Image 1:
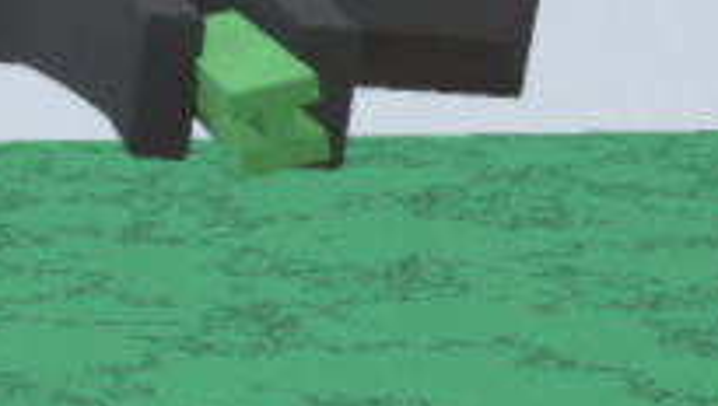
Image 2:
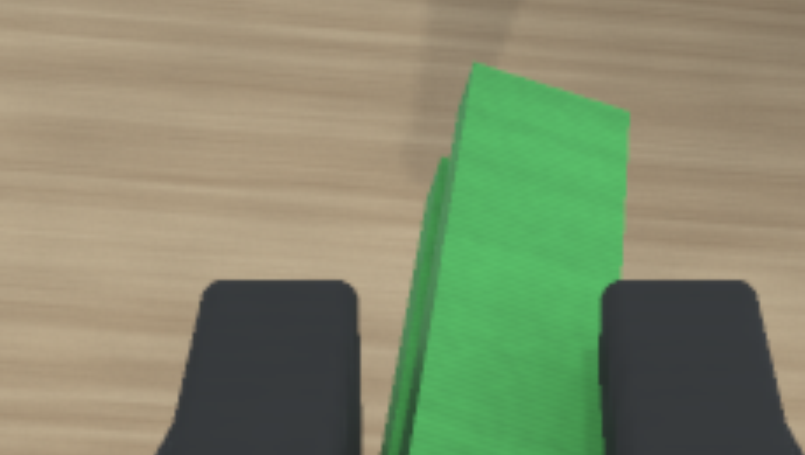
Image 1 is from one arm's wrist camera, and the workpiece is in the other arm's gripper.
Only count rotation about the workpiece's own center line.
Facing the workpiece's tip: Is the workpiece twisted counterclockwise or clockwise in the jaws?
Counterclockwise
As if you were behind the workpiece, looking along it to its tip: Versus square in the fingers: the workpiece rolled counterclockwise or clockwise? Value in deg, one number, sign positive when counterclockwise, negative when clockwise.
-17
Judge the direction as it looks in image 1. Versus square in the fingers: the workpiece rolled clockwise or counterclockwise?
Counterclockwise
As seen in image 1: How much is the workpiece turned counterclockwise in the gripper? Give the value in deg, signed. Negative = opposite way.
17
